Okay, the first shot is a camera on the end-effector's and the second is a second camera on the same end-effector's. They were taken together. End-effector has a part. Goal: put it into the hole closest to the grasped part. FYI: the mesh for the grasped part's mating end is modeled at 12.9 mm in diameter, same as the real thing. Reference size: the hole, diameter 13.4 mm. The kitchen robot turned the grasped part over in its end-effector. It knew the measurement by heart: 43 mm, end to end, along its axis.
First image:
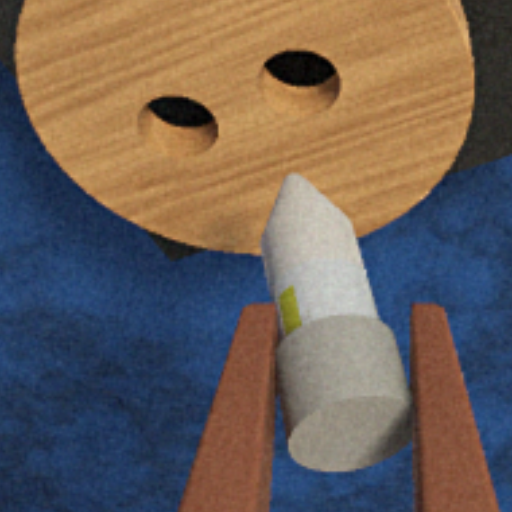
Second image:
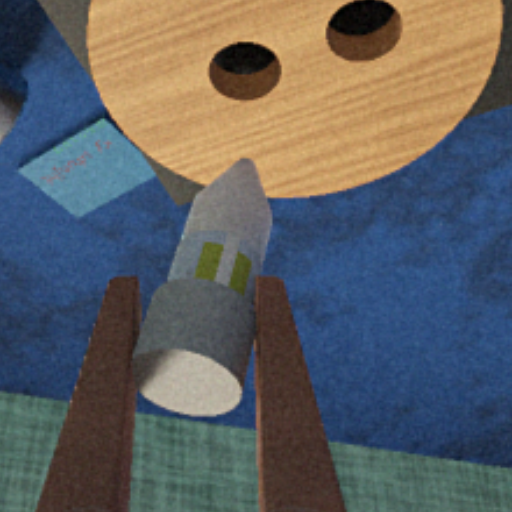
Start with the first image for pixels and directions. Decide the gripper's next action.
Tilt the part's tail end 12° left, pivoting on its tip. Shift the part 0.7 mm away from the camera. Then guide it straight in.
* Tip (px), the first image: [293, 181]
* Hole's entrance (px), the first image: [299, 84]
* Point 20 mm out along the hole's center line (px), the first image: [293, 168]
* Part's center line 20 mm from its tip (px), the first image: [318, 285]
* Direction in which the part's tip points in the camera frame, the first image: [-0.21, -0.73, 0.65]
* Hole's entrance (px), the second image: [244, 72]
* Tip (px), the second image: [246, 164]
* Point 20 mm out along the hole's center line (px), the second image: [247, 146]
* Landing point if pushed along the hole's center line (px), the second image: [243, 75]
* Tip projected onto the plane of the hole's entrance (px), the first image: [300, 80]
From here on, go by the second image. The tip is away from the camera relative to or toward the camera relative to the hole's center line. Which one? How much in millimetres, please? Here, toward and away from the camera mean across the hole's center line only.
Away, 0.6 mm
